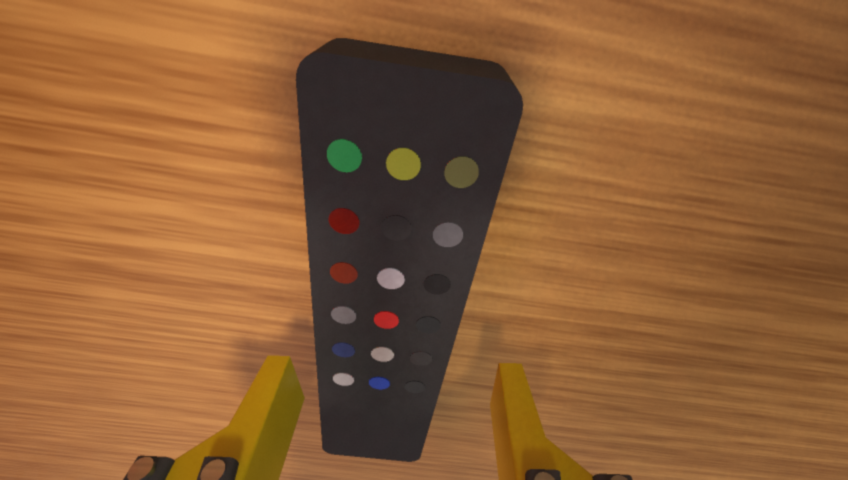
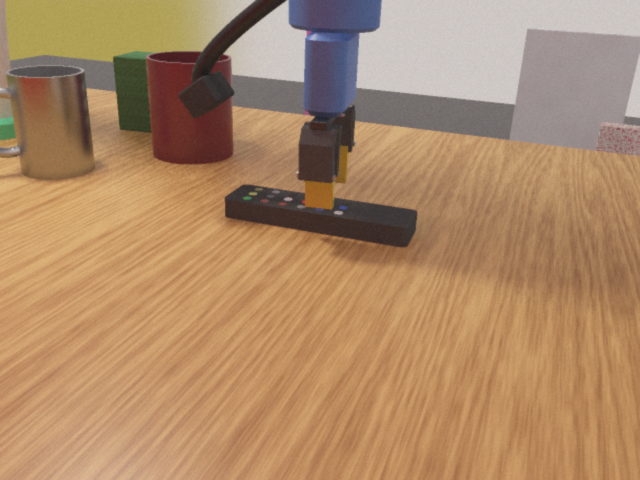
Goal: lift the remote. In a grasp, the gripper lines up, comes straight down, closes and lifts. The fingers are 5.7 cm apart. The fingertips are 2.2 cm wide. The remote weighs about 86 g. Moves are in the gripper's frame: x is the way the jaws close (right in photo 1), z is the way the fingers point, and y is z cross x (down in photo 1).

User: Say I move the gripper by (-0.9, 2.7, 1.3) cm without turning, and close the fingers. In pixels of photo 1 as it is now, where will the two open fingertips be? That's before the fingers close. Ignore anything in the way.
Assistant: (298, 388) and (454, 394)

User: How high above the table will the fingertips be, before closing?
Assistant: 1.3 cm

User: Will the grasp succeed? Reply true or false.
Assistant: true

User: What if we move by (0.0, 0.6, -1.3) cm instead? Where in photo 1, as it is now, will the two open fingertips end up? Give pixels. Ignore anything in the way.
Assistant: (287, 431) and (496, 439)

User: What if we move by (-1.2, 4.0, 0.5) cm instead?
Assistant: (292, 428) and (446, 433)

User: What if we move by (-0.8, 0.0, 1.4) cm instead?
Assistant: (285, 338) and (461, 343)
